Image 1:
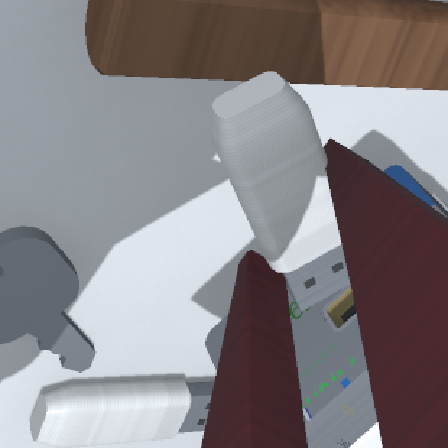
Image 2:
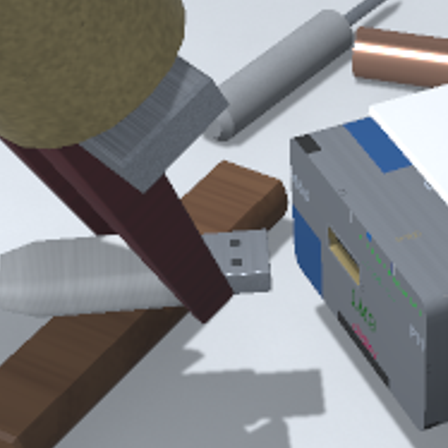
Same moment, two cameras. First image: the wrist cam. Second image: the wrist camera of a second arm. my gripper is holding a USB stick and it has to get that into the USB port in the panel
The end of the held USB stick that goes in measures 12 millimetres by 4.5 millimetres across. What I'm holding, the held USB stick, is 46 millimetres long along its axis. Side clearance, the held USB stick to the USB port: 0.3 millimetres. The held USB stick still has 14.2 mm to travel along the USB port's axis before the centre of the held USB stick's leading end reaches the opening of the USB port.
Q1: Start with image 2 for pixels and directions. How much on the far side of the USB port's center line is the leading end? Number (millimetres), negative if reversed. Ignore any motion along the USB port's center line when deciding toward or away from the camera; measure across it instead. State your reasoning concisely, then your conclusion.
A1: Image 2: leading end at (269, 259), USB port at (343, 255)
Image 1: leading end at (326, 286), USB port at (356, 297)
Let g be the gap along the axis, d the offset away from image 2's camera, and s the offset downward in image 2
s ≈ -3.1 mm
In image 2 it looks 12.4 mm out along the axis: 0.95 g + 0.33 d = 12.4
In image 1 it looks 1.5 mm across the axis (down is positive): -0.91 d + 0.42 s = 1.5
Solving: g = 14.1 mm, d = -3.1 mm
Answer: -3.1
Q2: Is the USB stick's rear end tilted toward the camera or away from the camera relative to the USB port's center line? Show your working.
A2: If it were straight, the USB stick would be seen about 73° from end-on
It's seen about 90° from end-on
Its rear end leans 90 - 73 = 17° away from the camera, so its leading end points toward the camera
Answer: Away
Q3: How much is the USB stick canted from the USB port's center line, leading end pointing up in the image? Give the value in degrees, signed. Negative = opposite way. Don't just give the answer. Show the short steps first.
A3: Leading end at (269, 259)
30 mm back along its center line: (94, 274)
If it were straight, that would be at (104, 310)
The difference has a component of 38.0 px up in the image
At about 5.94 px/mm, that's 38.0 / 5.94 = 6.4 mm
Its rear end leans asin(6.4 / 30) = 12° that way, so its leading end points down in the image
Answer: -12
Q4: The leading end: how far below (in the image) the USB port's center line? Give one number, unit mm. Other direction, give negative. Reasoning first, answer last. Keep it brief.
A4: Leading end at (269, 259), USB port at (343, 255)
Gap along the axis ≈ 14.2 mm
Pushed straight in, it lands at (343, 237)
Its miss has a component of 17.7 px up in the image
Scale that way ≈ 5.67 px/mm
Offset = 17.7 / 5.67 = 3.1 mm
Answer: -3.1
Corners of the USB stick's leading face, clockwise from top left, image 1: (290, 294), (350, 260), (362, 278), (301, 312)
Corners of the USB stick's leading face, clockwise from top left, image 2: (266, 228), (268, 248), (272, 292), (270, 271)
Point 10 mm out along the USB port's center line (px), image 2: (292, 271)
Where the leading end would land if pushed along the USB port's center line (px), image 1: (366, 314)
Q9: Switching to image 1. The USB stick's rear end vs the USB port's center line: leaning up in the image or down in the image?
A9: Up
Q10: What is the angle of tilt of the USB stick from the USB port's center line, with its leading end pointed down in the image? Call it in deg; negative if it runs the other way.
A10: 20
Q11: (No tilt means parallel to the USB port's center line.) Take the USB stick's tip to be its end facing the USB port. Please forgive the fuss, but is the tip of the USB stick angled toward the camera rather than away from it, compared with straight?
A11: No
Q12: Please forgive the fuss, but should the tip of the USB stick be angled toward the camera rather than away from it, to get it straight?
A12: Yes
